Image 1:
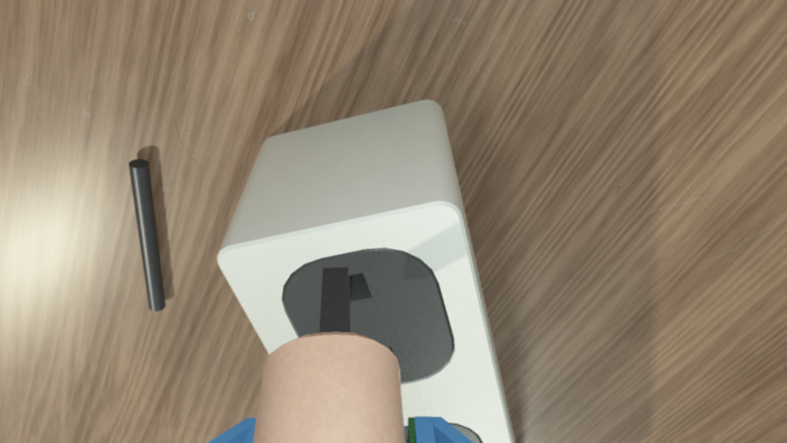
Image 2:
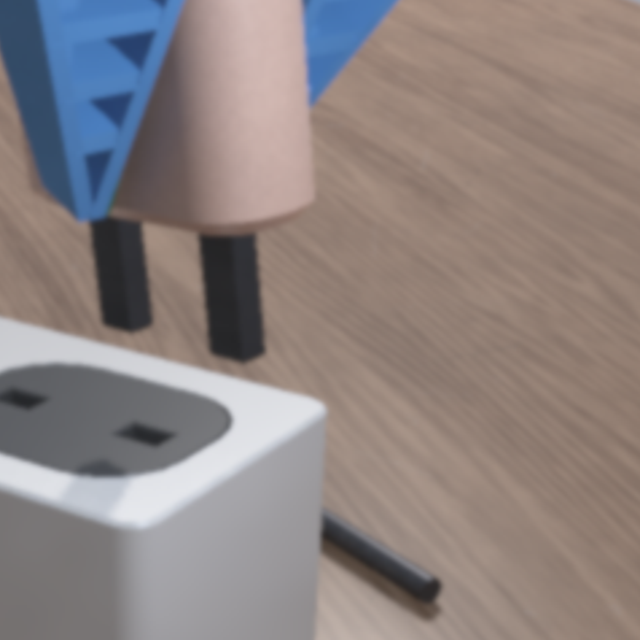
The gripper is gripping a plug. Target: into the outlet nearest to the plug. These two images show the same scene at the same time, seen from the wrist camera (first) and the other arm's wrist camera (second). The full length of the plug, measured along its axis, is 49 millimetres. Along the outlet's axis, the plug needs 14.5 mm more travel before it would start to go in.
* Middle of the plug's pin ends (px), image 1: [341, 321]
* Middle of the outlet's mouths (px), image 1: [371, 326]
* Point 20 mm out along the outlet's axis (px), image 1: [368, 405]
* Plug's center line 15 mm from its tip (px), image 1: [339, 398]
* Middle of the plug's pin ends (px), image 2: [181, 341]
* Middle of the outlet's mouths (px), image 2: [80, 415]
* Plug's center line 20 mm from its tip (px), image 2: [165, 189]
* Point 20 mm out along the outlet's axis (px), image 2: [77, 277]
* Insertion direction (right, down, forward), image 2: [-0.01, 0.88, 0.48]
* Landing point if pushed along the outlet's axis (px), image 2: [180, 442]
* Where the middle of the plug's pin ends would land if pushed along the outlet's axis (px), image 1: [346, 268]
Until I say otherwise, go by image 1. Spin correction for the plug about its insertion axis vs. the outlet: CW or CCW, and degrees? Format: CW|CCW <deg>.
CCW 14
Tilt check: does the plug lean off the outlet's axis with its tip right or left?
Left
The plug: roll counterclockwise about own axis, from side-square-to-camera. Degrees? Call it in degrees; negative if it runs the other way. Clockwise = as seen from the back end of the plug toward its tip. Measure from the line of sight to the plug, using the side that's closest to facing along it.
4
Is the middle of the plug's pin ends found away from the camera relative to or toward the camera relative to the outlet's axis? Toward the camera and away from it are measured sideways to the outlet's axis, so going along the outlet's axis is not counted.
Toward
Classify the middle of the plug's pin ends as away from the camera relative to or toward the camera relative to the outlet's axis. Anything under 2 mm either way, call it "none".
Toward
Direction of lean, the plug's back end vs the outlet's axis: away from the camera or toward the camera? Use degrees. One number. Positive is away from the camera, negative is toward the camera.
6
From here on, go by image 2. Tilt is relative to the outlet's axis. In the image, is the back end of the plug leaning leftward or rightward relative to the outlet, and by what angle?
Leftward, 6°
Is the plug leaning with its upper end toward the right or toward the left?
Its upper end is leaning toward the left.
